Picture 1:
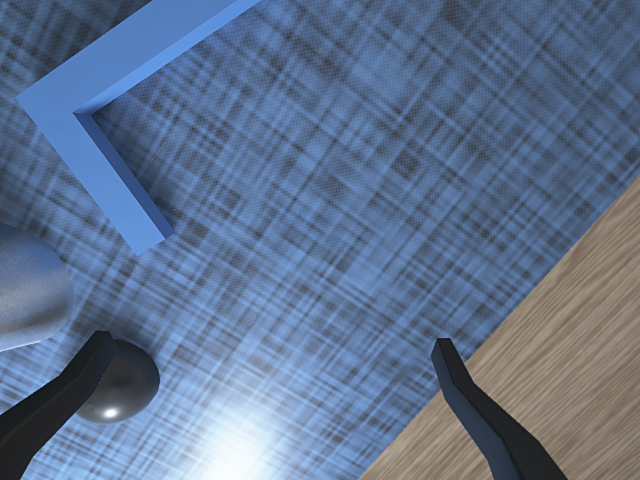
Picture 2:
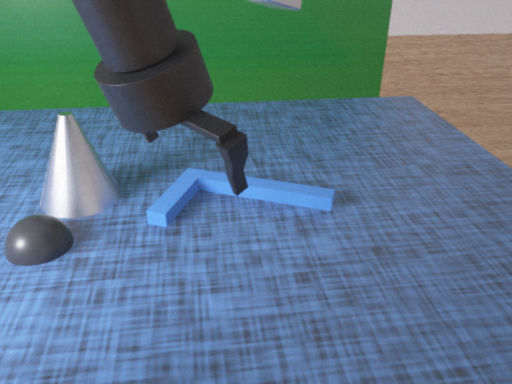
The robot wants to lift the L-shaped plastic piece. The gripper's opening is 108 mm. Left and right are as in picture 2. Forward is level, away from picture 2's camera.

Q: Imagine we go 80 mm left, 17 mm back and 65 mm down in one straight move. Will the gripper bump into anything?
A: No
